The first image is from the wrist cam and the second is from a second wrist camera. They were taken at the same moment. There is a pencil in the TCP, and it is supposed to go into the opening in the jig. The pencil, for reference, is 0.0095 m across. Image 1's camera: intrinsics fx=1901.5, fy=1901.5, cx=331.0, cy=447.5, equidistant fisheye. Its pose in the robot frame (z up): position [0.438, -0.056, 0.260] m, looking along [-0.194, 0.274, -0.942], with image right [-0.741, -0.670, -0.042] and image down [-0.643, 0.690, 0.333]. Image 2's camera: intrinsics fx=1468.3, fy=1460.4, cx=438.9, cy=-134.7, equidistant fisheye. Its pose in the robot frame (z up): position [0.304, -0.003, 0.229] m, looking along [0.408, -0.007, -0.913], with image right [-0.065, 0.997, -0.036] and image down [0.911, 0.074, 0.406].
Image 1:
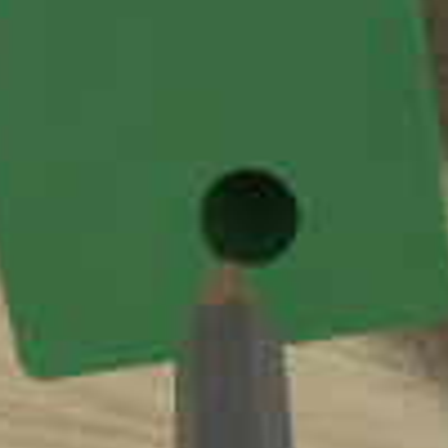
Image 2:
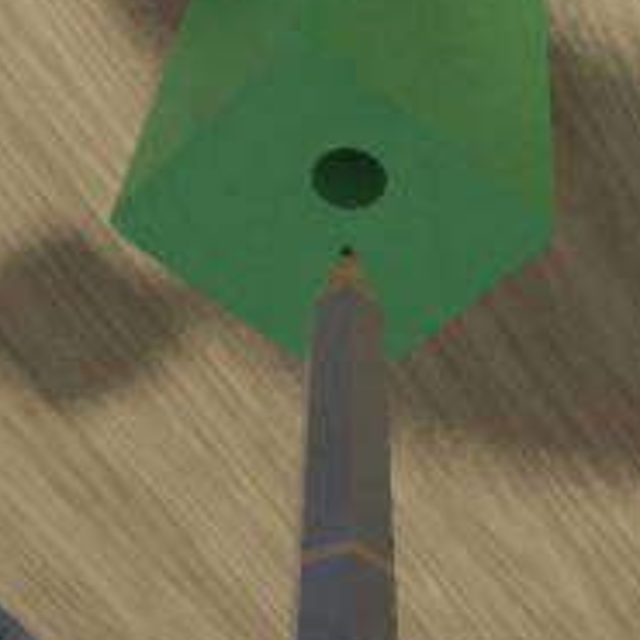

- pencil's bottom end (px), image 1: (223, 251)
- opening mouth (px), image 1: (249, 218)
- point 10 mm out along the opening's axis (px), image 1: (240, 240)
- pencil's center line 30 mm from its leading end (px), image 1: (231, 407)
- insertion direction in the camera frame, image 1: [0.04, -0.33, 0.94]
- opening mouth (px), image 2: (348, 179)
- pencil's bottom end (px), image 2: (346, 248)
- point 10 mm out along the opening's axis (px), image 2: (341, 224)
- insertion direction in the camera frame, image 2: [0.04, -0.41, 0.91]
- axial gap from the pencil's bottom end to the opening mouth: 13.9 mm
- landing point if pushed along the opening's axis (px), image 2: (355, 184)
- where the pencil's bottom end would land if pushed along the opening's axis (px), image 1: (236, 219)

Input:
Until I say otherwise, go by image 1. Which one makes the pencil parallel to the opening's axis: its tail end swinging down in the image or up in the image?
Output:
up

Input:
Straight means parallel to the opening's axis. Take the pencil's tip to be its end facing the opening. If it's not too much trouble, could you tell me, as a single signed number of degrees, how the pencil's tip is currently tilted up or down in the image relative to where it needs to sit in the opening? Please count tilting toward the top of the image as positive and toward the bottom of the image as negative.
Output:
+12°

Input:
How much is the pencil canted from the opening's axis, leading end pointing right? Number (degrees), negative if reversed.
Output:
-6

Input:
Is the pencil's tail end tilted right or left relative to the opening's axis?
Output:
right

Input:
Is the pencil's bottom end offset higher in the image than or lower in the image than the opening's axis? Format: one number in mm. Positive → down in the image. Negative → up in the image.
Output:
0.2

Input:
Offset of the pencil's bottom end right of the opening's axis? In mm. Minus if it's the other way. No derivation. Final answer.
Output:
-1.3

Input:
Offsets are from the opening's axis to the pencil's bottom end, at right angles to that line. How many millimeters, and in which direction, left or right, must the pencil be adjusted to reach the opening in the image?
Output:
1.3 mm, right

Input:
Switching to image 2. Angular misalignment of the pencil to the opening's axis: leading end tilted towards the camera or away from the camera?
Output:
away

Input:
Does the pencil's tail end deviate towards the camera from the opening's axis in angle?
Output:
yes

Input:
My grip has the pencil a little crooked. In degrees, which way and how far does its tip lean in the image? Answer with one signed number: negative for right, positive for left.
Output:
3°

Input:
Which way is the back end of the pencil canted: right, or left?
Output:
It's canted right.

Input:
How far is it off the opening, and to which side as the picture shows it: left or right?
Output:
1.1 mm to the right

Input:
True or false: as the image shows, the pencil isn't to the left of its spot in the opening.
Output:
True
